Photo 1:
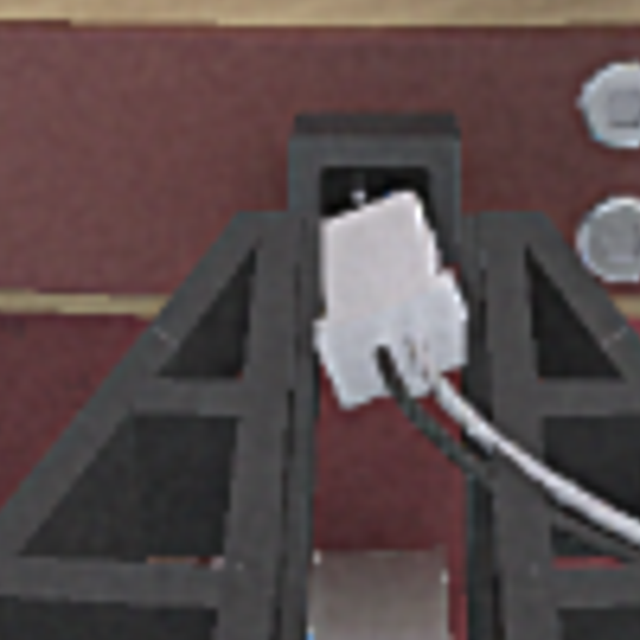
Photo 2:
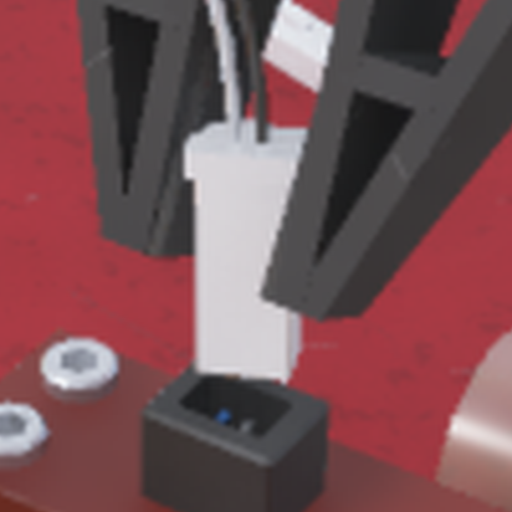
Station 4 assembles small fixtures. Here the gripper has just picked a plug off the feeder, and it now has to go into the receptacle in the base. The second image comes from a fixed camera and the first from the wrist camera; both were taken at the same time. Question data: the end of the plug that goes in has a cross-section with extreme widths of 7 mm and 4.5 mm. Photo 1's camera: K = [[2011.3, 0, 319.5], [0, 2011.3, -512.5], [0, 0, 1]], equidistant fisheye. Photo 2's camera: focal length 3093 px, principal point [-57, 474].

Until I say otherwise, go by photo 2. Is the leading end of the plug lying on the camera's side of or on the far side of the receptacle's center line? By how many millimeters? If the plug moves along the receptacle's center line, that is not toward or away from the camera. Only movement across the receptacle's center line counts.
Far side, 1.3 mm
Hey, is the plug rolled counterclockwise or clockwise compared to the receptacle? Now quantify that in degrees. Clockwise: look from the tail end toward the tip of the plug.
Counterclockwise, 22°
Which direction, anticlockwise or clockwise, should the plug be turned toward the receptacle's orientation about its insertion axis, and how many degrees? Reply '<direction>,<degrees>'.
clockwise,22
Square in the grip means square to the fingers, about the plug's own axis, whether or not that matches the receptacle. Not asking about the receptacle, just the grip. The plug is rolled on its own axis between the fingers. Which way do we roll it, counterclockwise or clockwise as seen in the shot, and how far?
Clockwise, 21°
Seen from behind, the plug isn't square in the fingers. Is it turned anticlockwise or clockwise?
anticlockwise
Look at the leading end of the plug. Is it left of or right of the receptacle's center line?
Right
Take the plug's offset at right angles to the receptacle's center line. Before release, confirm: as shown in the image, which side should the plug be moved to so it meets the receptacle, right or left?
Left
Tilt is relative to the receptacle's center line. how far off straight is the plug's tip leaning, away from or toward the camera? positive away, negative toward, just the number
-7°
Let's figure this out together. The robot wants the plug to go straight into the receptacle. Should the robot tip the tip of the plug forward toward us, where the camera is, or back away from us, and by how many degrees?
Back away from us, 7 degrees.
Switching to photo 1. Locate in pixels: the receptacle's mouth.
[374, 202]
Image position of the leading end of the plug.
[374, 235]
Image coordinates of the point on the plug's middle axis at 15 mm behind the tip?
[393, 323]
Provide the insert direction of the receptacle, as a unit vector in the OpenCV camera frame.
[0.04, 0.09, 0.99]
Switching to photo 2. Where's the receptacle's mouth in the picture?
[236, 404]
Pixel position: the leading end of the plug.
[248, 363]
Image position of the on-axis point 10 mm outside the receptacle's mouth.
[240, 296]
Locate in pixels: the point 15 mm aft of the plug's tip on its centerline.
[248, 183]
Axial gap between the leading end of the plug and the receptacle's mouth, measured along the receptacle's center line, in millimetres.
2.9 mm
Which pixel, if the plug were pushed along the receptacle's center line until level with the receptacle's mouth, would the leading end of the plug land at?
[246, 393]
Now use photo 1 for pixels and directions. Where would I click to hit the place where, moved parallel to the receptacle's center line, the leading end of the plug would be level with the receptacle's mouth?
[374, 224]
